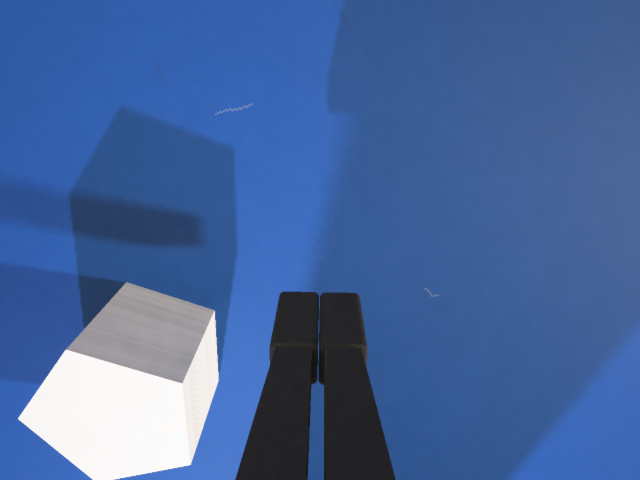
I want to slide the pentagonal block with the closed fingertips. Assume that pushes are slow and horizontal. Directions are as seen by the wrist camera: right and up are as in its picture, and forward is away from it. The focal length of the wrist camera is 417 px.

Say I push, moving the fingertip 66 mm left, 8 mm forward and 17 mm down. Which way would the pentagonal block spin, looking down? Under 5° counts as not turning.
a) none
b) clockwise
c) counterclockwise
c

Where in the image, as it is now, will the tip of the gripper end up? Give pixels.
[83, 366]

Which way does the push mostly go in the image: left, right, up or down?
left

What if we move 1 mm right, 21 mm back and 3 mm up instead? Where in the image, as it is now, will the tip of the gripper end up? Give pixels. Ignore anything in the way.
[321, 310]

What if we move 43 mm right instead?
[485, 309]
